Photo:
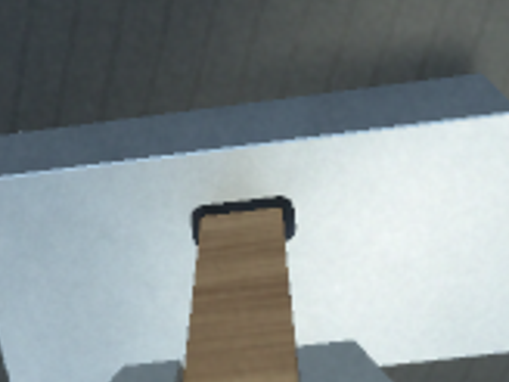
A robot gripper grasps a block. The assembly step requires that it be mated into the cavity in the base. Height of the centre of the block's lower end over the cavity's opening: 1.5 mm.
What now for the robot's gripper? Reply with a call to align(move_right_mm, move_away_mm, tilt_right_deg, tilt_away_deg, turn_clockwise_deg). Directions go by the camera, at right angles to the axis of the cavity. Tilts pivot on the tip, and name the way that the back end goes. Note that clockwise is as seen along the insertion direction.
align(0.2, 0.7, 0, 0, 0)
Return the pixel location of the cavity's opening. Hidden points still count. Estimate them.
(243, 224)
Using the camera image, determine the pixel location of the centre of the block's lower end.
(242, 223)
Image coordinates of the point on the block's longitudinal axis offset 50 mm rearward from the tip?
(242, 338)
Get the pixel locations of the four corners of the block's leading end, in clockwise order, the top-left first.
(203, 218), (278, 209), (280, 227), (206, 236)
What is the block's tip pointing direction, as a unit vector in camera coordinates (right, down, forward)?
[0.00, -0.50, 0.87]
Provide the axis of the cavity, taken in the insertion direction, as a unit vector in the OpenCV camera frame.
[0.00, -0.50, 0.87]
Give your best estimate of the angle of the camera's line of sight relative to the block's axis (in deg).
19°
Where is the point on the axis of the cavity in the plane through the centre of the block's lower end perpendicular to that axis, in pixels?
(243, 226)
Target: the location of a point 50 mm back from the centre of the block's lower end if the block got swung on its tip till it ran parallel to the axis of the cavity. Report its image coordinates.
(242, 338)
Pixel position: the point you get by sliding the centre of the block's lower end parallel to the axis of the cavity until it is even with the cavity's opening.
(242, 220)
